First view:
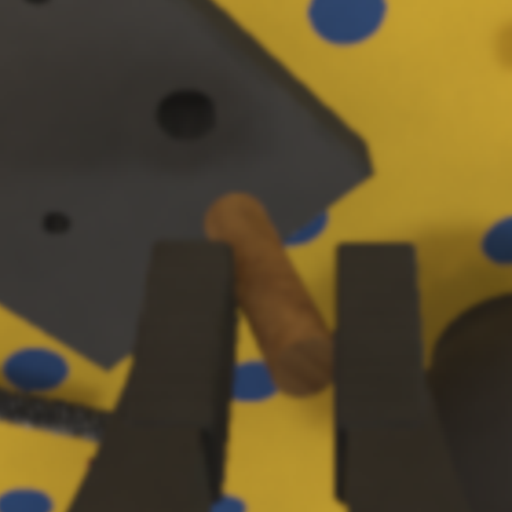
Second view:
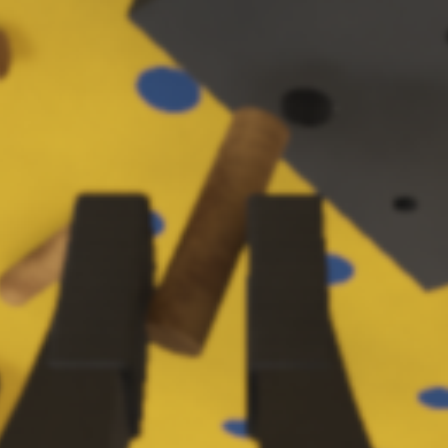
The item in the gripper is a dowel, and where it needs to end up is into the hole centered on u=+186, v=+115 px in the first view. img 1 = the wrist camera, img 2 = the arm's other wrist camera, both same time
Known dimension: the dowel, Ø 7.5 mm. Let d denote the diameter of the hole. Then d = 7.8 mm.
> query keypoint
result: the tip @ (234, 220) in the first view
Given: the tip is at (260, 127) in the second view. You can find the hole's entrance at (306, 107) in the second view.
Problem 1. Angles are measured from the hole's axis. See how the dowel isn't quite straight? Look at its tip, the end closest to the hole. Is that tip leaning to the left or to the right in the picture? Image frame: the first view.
Left

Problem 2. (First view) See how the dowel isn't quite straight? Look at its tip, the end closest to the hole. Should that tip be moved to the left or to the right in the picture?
Right

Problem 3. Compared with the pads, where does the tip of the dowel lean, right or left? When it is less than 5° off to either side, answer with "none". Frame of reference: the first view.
Left

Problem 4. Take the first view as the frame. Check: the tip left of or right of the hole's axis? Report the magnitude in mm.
Right, 5.0 mm

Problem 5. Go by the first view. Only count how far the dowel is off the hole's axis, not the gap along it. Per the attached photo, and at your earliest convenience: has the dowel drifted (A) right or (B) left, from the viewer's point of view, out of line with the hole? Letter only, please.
A

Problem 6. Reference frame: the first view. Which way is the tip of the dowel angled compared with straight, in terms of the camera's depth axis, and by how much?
Away from the camera, 8°

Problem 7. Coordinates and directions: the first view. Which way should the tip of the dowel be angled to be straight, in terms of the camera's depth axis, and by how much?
Toward the camera, 8°

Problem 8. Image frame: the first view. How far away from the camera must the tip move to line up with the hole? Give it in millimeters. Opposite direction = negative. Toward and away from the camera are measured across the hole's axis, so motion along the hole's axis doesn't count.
-8.0
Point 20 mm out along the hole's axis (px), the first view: (190, 215)
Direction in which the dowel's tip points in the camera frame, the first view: [-0.32, -0.46, 0.83]
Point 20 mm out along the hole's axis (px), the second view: (289, 223)
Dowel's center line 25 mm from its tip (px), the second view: (186, 303)
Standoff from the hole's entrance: 11.8 mm
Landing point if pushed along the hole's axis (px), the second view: (272, 62)
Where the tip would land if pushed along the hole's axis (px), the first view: (229, 163)

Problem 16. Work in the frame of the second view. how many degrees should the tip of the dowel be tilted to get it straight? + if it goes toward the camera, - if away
-9°
